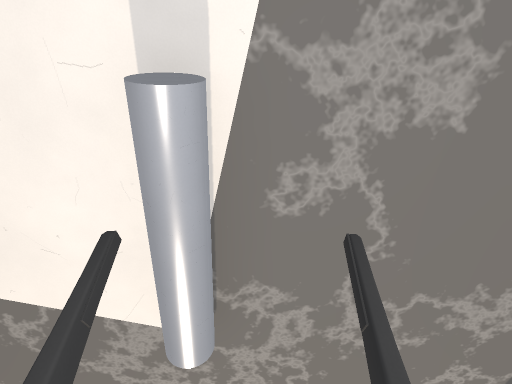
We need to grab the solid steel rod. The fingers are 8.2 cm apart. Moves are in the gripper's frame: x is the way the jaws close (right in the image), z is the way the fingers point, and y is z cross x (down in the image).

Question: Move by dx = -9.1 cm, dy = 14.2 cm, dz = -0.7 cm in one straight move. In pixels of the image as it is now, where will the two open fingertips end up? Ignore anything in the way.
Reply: (54, 355) and (171, 357)

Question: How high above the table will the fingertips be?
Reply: 1.9 cm

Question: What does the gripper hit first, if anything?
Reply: The solid steel rod

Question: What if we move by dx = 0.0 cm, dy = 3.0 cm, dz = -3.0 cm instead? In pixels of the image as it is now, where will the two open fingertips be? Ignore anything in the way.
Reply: (121, 346) and (341, 350)
